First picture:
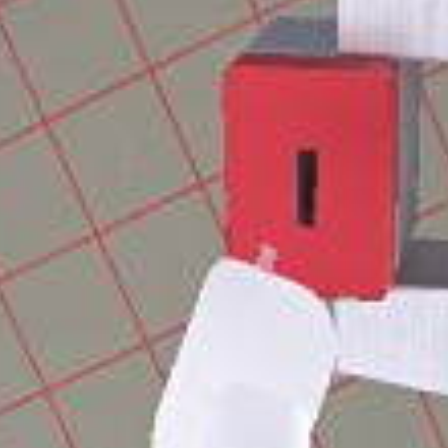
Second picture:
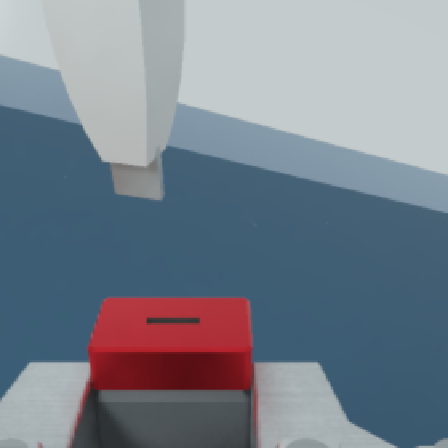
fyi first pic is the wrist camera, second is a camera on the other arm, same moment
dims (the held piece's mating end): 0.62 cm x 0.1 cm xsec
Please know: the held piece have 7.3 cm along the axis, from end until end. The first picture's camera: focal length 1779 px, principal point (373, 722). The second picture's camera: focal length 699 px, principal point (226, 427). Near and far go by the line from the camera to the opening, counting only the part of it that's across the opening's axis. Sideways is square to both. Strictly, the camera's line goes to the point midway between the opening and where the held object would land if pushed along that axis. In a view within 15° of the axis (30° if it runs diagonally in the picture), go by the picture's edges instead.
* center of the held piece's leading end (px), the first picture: (256, 279)
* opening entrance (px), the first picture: (306, 188)
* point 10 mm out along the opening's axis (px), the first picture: (286, 220)
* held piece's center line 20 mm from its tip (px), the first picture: (245, 375)
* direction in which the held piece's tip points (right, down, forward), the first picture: [-0.01, -0.56, 0.83]
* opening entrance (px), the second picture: (172, 320)
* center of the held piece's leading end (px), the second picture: (139, 195)
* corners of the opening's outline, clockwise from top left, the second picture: (146, 317), (200, 317), (199, 323), (145, 323)
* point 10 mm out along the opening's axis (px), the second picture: (169, 247)
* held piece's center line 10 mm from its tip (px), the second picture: (129, 109)
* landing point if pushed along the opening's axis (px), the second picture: (148, 315)
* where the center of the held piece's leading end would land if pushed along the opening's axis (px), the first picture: (290, 224)
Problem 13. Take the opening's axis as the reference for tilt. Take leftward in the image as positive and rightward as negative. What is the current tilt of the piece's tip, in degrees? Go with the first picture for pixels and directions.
8°
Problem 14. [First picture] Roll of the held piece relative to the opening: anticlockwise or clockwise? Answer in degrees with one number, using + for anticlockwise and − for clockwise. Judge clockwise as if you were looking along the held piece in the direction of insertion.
-21
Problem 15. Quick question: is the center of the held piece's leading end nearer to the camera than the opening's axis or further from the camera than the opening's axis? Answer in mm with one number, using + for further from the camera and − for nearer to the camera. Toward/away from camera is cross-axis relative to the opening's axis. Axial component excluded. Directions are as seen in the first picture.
4
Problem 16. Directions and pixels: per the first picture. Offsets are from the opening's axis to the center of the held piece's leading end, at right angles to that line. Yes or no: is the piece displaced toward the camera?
No
